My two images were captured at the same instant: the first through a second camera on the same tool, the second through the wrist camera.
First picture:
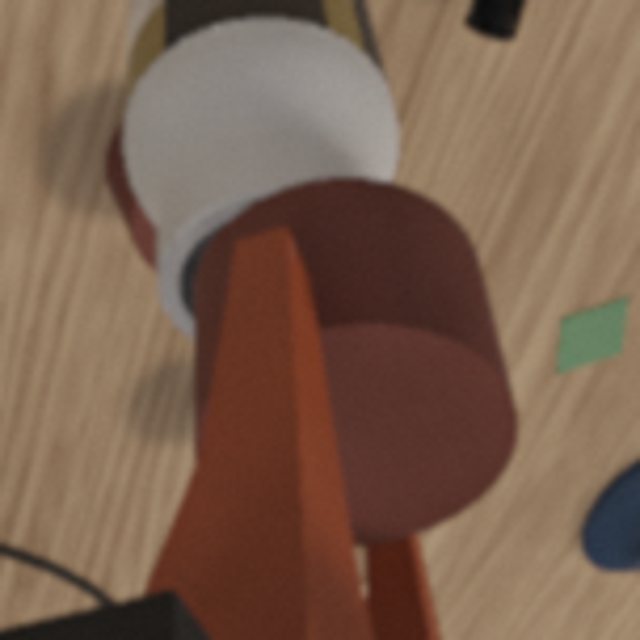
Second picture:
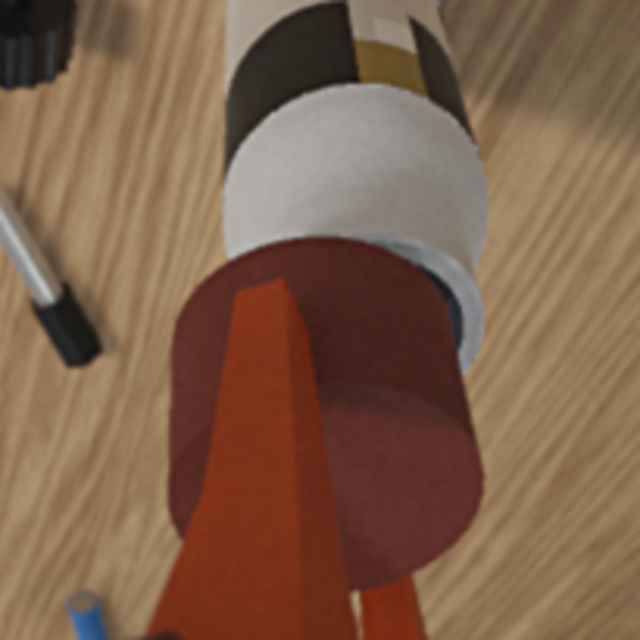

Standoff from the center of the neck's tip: 2 mm
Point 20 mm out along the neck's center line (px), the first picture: [288, 416]
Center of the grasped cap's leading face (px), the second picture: [310, 350]
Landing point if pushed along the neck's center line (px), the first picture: [336, 279]
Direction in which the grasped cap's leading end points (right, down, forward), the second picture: [-0.02, -0.73, 0.68]
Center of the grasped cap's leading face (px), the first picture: [338, 293]
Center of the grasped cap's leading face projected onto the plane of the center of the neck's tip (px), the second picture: [310, 338]
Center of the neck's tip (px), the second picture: [369, 336]

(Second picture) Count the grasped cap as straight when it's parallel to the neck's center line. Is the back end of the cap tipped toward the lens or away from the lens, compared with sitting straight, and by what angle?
Away from the lens, 3.9°

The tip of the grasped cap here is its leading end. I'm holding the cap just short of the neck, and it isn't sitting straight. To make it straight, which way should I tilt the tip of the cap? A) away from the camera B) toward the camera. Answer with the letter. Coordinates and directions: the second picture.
A

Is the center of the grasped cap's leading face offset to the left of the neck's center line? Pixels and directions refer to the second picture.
Yes

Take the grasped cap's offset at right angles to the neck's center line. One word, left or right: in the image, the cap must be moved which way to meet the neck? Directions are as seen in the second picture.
right
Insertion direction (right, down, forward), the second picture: [0.01, -0.69, 0.72]
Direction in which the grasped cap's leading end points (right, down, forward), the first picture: [-0.02, -0.73, 0.68]
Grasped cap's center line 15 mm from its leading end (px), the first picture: [350, 386]
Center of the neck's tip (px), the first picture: [275, 283]
